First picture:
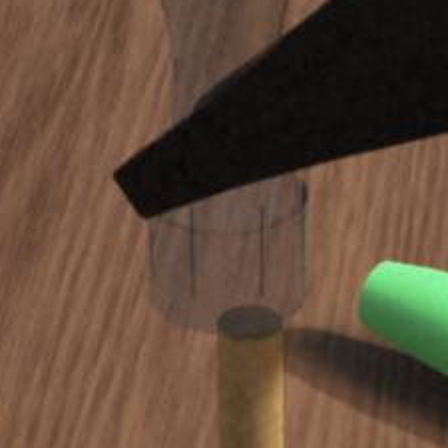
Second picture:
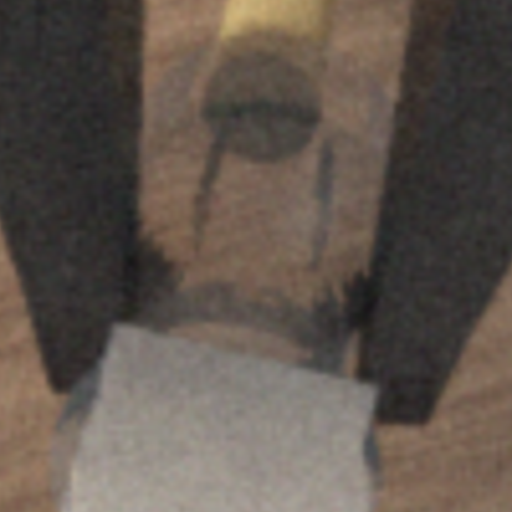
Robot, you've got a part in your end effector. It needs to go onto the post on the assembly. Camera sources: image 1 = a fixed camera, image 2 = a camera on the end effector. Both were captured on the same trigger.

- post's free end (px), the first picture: (249, 323)
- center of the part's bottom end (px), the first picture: (227, 293)
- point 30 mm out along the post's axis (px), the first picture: (248, 41)
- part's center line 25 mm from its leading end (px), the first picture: (225, 57)
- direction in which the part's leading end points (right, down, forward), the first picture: [0.06, 0.80, 0.60]
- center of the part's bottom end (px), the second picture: (271, 165)
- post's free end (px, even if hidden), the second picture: (261, 108)
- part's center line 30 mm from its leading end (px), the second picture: (225, 419)
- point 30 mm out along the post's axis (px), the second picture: (214, 342)
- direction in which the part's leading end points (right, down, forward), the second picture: [-0.01, -0.42, 0.91]
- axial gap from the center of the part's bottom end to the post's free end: 3.3 mm
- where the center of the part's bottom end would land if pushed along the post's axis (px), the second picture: (275, 143)
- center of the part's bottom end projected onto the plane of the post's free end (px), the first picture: (227, 322)
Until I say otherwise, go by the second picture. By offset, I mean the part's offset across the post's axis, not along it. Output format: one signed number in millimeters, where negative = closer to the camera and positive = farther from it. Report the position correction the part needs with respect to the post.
-1.8
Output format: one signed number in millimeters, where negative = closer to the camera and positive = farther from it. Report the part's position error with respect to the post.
1.8
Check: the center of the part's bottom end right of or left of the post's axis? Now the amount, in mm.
right, 1.1 mm
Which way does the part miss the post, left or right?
right
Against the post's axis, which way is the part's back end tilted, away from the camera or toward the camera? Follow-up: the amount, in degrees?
0.0°
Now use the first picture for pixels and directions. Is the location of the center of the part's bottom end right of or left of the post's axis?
left
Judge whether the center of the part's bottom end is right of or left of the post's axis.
left
